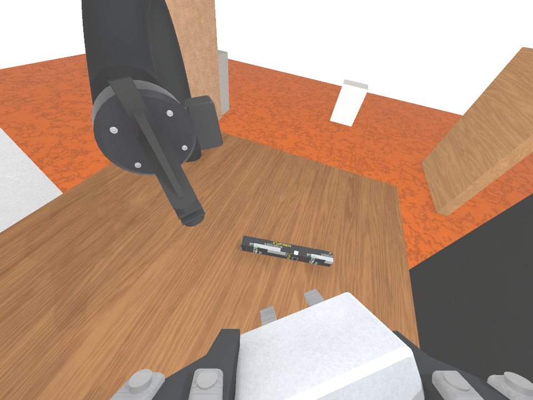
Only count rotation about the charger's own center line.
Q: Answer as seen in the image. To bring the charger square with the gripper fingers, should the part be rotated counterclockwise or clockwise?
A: Clockwise
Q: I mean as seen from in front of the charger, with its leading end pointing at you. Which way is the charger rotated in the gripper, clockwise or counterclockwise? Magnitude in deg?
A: 19.5° clockwise
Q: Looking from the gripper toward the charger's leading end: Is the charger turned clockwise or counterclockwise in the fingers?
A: Counterclockwise
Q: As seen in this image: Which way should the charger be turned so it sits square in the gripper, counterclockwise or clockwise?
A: Clockwise
